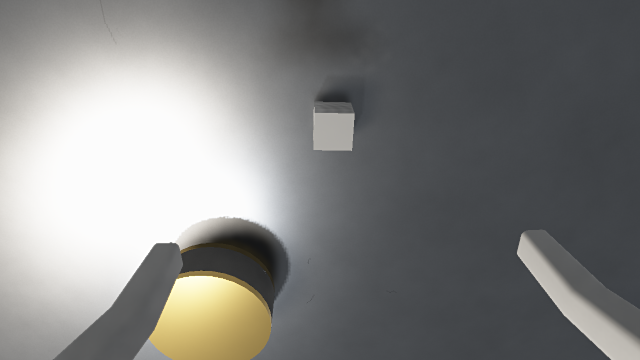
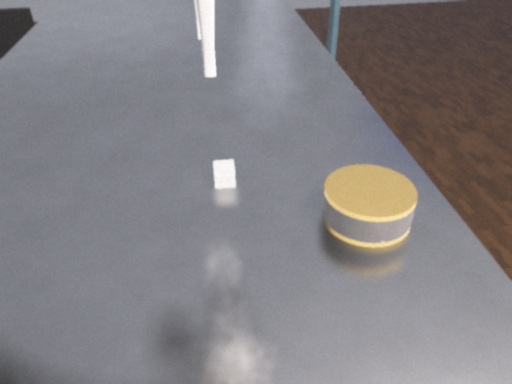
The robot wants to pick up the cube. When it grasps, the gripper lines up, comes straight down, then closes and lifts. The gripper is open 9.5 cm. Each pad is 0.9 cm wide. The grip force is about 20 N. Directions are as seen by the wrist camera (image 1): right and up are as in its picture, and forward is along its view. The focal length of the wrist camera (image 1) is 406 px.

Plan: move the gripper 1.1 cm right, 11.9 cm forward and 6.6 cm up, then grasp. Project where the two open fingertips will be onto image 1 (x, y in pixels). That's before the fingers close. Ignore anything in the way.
[271, 101] and [436, 96]

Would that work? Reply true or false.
false

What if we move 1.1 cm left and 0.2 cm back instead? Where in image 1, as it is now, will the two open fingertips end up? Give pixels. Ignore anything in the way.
[139, 256] and [482, 244]

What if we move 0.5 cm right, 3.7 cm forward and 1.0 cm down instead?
[228, 263] and [482, 254]

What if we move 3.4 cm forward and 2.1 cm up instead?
[213, 178] and [473, 170]

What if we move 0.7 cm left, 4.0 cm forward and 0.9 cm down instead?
[200, 260] and [450, 252]

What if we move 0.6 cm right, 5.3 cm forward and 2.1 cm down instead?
[240, 283] and [470, 275]

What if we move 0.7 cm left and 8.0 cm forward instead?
[223, 224] and [422, 217]
